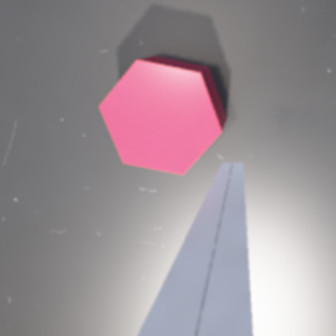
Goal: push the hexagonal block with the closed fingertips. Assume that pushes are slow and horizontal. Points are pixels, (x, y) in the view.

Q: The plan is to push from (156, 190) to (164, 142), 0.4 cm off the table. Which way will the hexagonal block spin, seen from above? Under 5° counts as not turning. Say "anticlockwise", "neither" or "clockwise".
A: neither
